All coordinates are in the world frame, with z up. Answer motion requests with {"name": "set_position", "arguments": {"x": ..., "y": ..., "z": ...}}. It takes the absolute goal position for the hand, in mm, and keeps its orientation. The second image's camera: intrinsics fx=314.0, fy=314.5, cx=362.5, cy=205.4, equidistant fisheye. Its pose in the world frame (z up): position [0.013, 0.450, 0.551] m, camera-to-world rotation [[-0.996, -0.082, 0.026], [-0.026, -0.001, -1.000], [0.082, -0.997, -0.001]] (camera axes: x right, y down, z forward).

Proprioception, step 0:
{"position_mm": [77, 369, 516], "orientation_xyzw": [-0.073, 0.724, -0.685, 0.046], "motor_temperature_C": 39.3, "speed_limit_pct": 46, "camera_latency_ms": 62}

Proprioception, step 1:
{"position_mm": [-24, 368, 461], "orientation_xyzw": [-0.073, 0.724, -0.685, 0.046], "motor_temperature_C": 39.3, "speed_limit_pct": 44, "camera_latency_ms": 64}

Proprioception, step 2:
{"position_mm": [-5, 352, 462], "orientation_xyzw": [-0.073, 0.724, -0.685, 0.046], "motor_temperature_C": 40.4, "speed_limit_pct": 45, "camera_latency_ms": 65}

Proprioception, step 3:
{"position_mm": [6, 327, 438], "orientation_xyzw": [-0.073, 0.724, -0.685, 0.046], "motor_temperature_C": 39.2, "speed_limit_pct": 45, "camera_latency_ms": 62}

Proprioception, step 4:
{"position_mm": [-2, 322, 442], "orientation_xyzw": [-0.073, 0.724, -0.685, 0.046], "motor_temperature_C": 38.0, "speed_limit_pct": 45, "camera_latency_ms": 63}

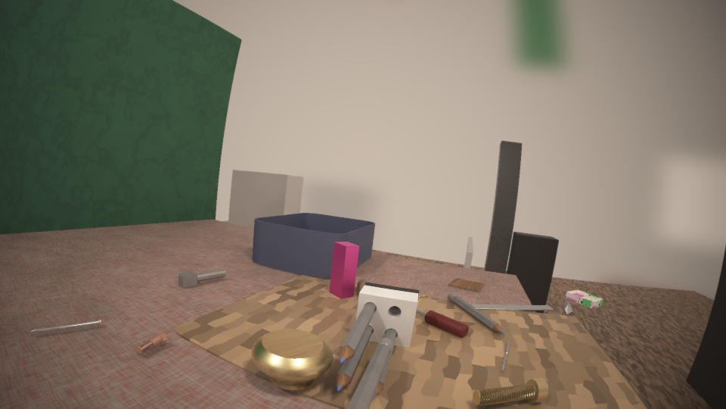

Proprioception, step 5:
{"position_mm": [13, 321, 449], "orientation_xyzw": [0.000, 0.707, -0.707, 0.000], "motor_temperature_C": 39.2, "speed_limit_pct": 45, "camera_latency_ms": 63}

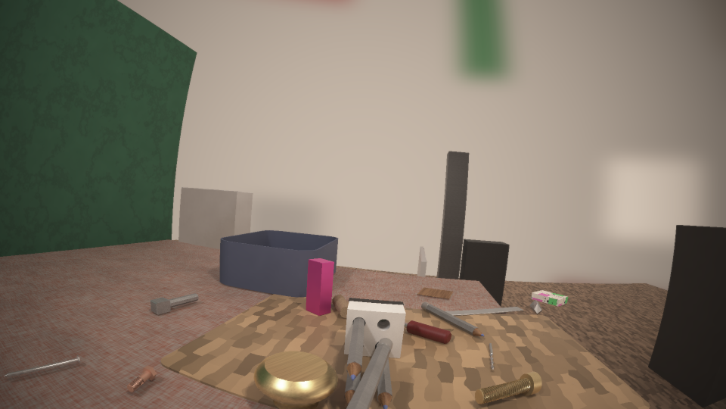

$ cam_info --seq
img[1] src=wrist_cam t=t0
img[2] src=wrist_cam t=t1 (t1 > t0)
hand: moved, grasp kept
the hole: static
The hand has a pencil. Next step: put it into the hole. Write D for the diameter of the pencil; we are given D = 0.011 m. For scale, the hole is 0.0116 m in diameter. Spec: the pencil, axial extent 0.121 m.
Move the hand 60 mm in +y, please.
{"name": "set_position", "arguments": {"x": 13, "y": 381, "z": 449}}
